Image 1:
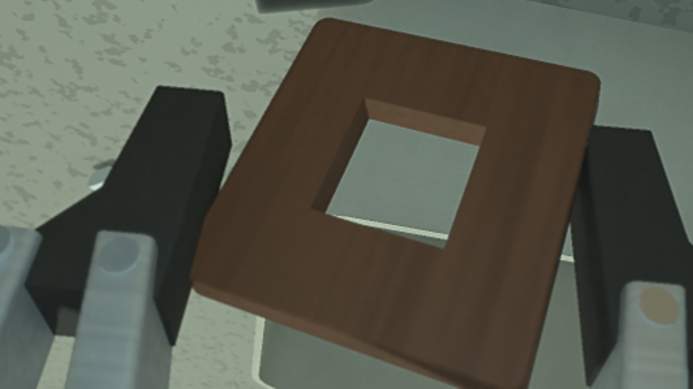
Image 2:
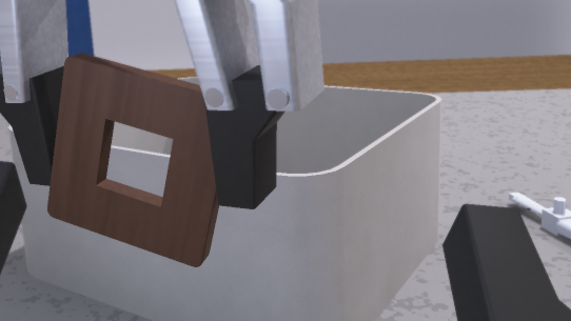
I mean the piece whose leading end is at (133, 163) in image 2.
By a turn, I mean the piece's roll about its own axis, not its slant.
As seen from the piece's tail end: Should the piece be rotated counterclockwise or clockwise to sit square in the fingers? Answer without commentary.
clockwise
